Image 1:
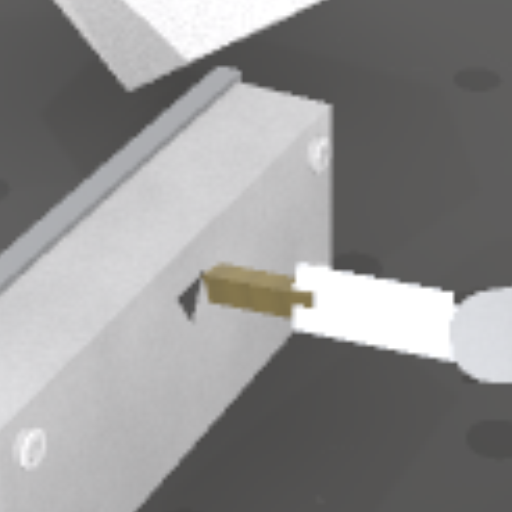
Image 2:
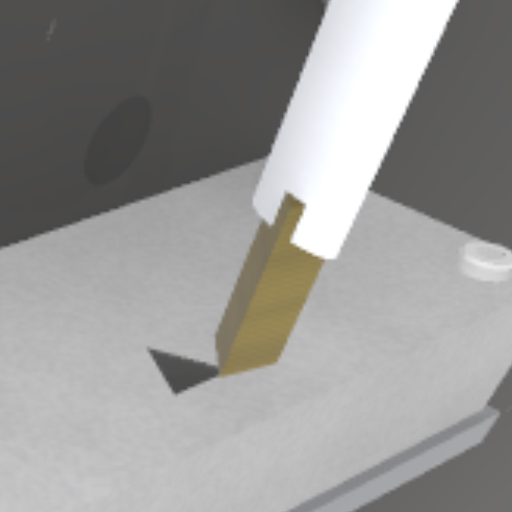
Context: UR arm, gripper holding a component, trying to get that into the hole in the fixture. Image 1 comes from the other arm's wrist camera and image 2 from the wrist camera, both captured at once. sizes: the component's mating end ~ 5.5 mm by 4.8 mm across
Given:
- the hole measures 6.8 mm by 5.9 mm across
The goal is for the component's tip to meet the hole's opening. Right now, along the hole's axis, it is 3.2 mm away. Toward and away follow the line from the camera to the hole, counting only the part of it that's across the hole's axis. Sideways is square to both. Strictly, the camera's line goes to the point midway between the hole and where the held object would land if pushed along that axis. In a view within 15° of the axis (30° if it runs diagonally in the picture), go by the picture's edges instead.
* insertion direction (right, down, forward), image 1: [-0.90, -0.24, 0.35]
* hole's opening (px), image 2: [184, 370]
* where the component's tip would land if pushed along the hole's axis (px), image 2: [222, 392]
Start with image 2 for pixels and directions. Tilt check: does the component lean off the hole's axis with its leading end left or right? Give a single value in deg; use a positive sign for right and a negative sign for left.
1
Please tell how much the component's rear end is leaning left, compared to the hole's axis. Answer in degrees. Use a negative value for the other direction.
1
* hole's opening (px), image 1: [190, 297]
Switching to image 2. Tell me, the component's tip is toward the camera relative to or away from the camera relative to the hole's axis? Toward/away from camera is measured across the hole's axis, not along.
toward
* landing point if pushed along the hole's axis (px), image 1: [189, 273]
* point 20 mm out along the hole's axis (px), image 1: [324, 336]
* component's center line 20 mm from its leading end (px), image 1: [351, 307]
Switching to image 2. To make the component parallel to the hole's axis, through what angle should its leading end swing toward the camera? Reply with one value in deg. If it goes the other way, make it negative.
5
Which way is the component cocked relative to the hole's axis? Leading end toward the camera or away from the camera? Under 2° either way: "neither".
away
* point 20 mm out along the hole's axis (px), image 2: [276, 145]
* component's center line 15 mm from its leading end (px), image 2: [306, 196]
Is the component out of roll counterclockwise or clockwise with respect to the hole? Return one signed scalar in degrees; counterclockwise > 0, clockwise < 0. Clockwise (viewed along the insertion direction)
-15
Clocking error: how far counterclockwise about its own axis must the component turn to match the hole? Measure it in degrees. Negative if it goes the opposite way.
15
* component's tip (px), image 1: [209, 279]
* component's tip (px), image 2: [236, 360]
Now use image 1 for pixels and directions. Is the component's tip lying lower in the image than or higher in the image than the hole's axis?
higher
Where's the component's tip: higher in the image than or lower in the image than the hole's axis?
higher
